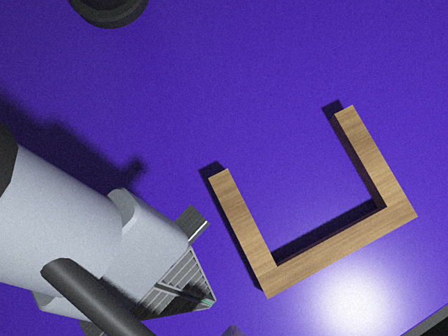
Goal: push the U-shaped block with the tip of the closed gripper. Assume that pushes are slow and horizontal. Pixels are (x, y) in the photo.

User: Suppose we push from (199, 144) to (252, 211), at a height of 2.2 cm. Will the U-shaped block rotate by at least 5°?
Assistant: Yes
